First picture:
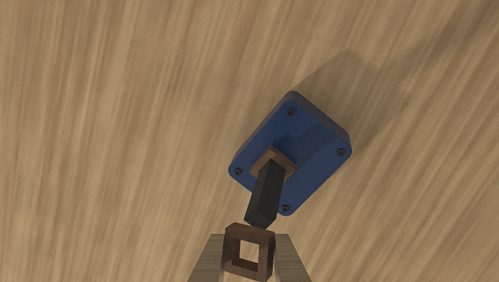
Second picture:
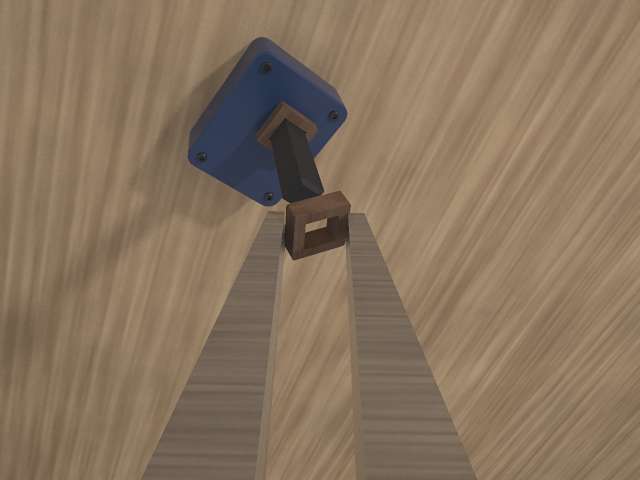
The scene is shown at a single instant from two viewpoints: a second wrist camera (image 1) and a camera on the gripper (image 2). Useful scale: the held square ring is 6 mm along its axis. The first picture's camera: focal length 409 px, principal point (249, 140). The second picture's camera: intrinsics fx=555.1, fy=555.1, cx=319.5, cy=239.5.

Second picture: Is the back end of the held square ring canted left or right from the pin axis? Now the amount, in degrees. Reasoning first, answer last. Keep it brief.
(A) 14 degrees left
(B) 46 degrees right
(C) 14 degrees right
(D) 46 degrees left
Leading end at (311, 218)
10 mm back along its center line: (326, 241)
If it were straight, that would be at (317, 237)
The difference has a component of 8.4 px right
At about 3.55 px/mm, that's 8.4 / 3.55 = 2.4 mm
Its back end leans asin(2.4 / 10) = 14° that way, so its leading end points left
Answer: C
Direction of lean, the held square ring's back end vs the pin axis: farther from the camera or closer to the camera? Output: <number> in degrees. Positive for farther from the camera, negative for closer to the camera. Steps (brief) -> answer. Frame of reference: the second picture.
Leading end at (311, 218)
10 mm back along its center line: (326, 241)
If it were straight, that would be at (317, 237)
The difference has a component of 7.5 px farther from the camera
At about 2.87 px/mm, that's 7.5 / 2.87 = 2.6 mm
Its back end leans asin(2.6 / 10) = 15° that way, so its leading end points closer to the camera
Answer: 15
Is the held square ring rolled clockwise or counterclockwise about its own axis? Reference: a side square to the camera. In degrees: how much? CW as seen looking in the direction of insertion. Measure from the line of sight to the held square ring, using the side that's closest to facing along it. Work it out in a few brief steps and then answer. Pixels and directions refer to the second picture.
Across its leading end, its midline runs from (284, 225) to (338, 211)
Square to the camera, that would run from (287, 234) to (336, 202)
So it's rolled about 27° clockwise
Answer: Clockwise, 27 degrees
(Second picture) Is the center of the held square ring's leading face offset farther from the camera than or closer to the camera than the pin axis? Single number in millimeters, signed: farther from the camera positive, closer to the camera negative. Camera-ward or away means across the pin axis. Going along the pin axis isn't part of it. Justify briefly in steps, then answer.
The second picture: leading end at (311, 218), pin at (304, 197)
The first picture: leading end at (252, 248), pin at (259, 221)
Let g be the gap along the axis, d the offset away from the second picture's camera, and s the offset to the right in the second picture
s ≈ 0.6 mm
In the second picture it looks 6.5 mm out along the axis: 0.52 g + 0.85 d = 6.5
In the first picture it looks 10.2 mm out along the axis: 0.55 g - 0.75 d + 0.36 s = 10.2
Solving: g = 15.6 mm, d = -1.9 mm
Answer: -1.9
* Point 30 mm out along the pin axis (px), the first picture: (246, 269)
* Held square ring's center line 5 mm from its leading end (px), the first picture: (246, 253)
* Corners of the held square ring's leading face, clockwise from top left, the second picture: (285, 203), (341, 189), (335, 231), (283, 246)
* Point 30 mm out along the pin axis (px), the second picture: (318, 252)
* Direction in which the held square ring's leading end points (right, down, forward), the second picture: [-0.43, -0.67, 0.60]
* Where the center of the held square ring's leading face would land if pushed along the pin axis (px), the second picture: (304, 192)
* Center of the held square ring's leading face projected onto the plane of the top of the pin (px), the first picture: (258, 225)
